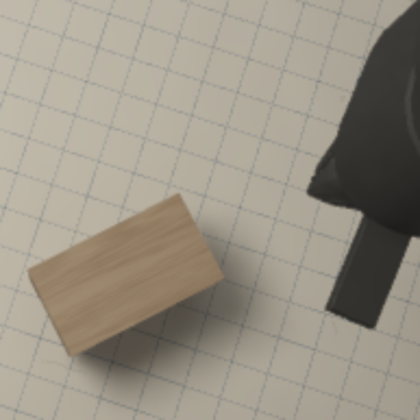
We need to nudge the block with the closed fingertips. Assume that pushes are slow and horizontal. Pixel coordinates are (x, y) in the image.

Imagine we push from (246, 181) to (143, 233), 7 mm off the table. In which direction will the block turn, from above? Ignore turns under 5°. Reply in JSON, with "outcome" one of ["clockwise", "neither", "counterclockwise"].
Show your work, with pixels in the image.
In the image, it goes mostly left.
The center of mass is at (120, 278). Projected to the push's height, it's at (116, 282).
The push's line passes above the center of mass.
Pushing left, above the center of mass, turns it counterclockwise.
Answer: {"outcome": "counterclockwise"}
